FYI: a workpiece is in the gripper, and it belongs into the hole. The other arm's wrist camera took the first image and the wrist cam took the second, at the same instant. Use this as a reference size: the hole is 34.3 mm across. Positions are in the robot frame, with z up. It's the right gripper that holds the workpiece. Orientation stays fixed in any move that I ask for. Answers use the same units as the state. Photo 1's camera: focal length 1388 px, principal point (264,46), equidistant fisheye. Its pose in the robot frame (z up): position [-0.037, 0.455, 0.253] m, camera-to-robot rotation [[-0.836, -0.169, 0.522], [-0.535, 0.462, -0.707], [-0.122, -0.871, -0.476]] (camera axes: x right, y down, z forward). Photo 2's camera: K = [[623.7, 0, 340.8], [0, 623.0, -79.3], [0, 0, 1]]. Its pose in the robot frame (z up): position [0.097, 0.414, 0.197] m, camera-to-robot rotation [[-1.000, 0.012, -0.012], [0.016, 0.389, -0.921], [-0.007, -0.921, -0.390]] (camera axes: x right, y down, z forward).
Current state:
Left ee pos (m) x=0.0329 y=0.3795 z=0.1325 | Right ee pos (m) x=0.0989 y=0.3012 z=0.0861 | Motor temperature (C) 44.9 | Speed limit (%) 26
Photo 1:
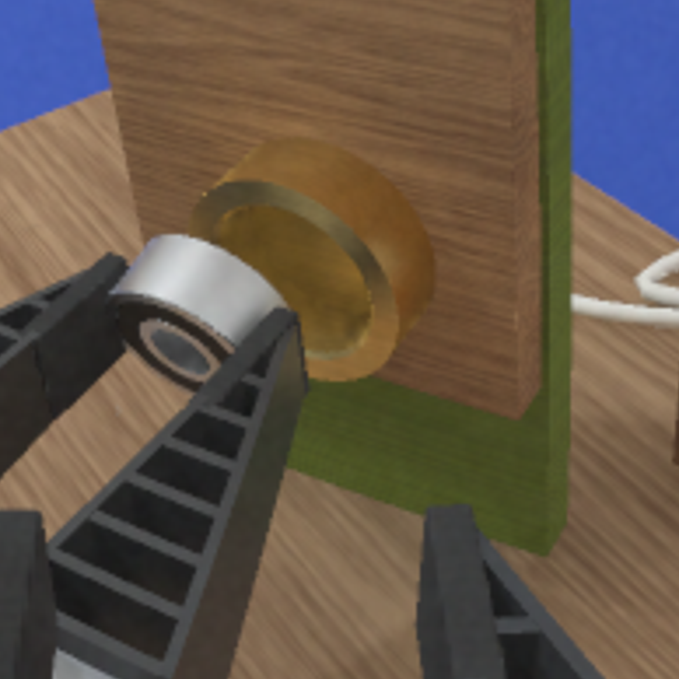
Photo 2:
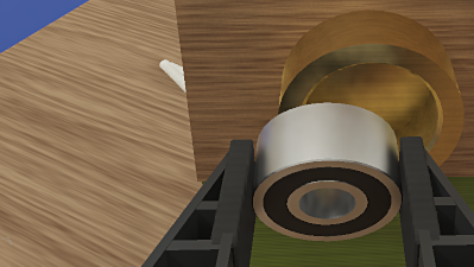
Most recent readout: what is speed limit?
26%
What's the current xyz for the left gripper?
x=0.0329 y=0.3795 z=0.1325
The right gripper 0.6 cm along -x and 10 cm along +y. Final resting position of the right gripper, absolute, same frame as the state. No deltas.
x=0.0929 y=0.4012 z=0.0861
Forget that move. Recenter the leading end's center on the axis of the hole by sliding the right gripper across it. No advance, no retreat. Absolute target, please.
x=0.0878 y=0.3012 z=0.0867
